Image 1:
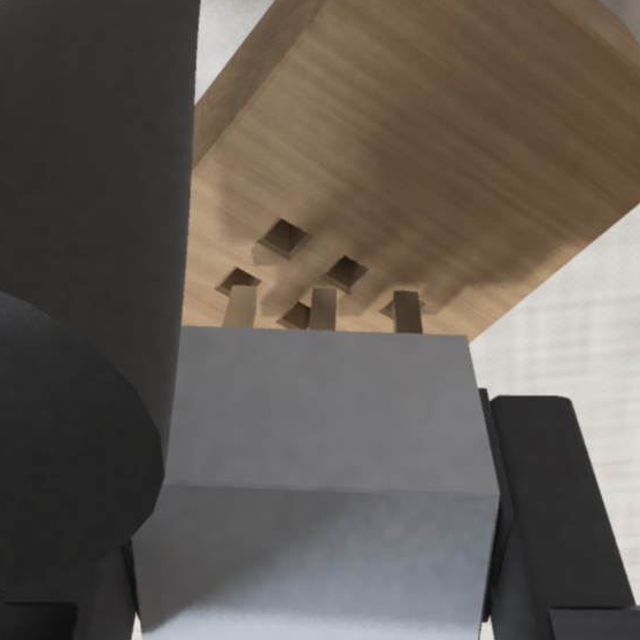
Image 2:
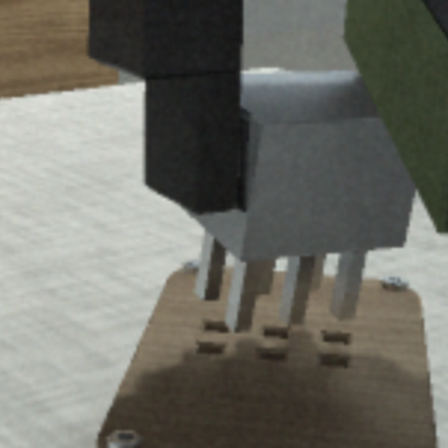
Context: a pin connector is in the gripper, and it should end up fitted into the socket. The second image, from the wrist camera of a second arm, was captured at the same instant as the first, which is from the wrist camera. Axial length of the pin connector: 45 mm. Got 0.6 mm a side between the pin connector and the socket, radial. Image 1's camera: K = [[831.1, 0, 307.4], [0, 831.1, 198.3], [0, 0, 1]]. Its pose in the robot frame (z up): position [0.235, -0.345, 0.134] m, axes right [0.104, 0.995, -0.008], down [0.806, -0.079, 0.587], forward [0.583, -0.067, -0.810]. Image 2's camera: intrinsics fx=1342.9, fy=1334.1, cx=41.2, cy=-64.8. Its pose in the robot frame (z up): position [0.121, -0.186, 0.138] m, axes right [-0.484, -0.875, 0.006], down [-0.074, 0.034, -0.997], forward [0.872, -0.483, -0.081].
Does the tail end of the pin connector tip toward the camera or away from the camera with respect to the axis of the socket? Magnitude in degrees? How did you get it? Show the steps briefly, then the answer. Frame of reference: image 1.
If it were straight, the pin connector would be seen about 45° from end-on
It's seen about 34° from end-on
Its tail end leans 45 - 34 = 11° toward the camera, so its tip points away from the camera
Answer: 11 deg toward
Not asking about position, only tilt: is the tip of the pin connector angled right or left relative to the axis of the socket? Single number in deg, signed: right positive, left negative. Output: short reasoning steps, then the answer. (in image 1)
Tip at (324, 332)
30 mm back along its center line: (315, 474)
If it were straight, that would be at (325, 506)
The difference has a component of 10.4 px left
At about 8.21 px/mm, that's 10.4 / 8.21 = 1.3 mm
Its tail end leans asin(1.3 / 30) = 2° that way, so its tip points right
Answer: 2
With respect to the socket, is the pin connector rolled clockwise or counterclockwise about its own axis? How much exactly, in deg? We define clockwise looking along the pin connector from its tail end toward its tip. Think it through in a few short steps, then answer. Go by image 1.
Across its tip, its midline runs from (234, 329) to (414, 335)
Matched to the socket, that would run from (250, 283) to (394, 378)
So it's rolled about 37° counterclockwise
Answer: 37 deg counterclockwise
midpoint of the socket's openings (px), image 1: (324, 297)
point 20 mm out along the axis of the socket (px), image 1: (325, 394)
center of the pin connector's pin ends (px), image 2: (274, 305)
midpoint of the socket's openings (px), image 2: (273, 342)
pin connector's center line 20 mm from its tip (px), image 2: (290, 213)
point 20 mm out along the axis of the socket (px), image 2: (275, 245)
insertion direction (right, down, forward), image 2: [-0.01, 1.00, 0.08]
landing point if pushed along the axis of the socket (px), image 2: (273, 342)
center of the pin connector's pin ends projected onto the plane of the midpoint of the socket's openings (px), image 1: (323, 298)
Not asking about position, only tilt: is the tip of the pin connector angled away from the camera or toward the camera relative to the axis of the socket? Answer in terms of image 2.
away
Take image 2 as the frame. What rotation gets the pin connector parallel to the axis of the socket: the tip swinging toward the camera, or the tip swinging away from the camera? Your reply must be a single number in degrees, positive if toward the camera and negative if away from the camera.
7
